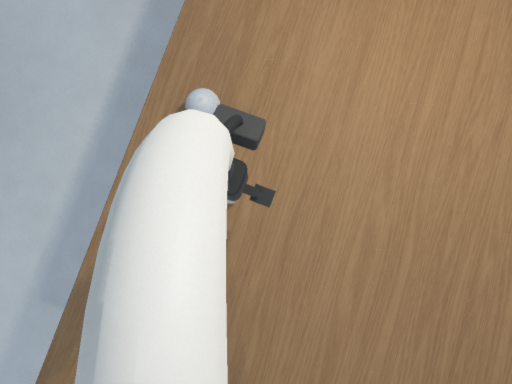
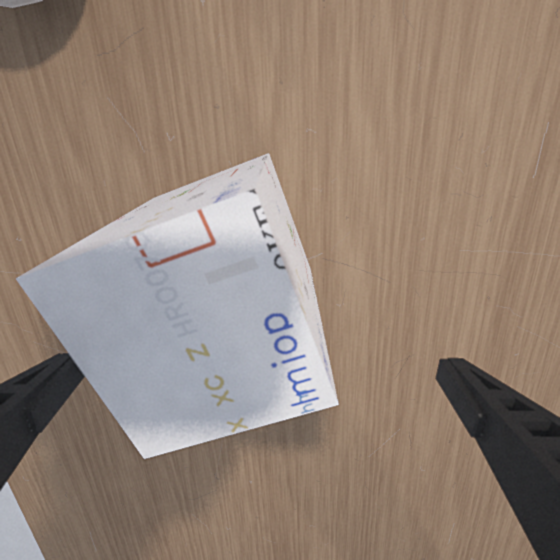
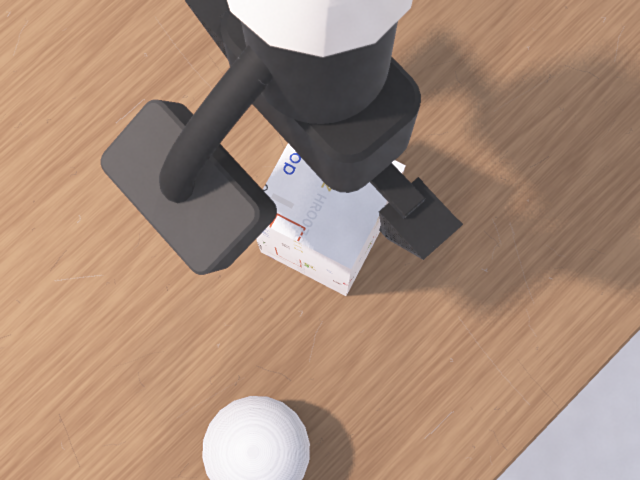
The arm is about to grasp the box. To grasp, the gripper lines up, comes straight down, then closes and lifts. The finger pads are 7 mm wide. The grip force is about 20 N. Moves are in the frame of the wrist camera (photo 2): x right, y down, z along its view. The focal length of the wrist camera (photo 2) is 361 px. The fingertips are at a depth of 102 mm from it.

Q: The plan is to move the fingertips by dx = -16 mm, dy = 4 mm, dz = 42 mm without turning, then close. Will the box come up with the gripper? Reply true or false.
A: false

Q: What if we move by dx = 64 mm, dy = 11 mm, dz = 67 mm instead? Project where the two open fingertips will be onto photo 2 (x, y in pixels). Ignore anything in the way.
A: [299, 354] and [510, 357]

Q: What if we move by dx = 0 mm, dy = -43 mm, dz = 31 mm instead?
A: [131, 225] and [399, 229]
